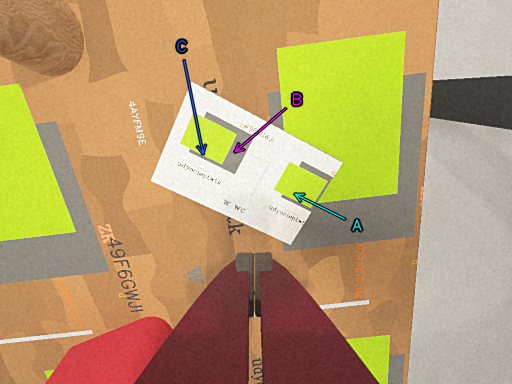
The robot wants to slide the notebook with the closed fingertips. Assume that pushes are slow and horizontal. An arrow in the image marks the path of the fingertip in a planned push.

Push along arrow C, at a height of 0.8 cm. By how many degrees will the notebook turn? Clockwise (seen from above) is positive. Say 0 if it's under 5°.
-19
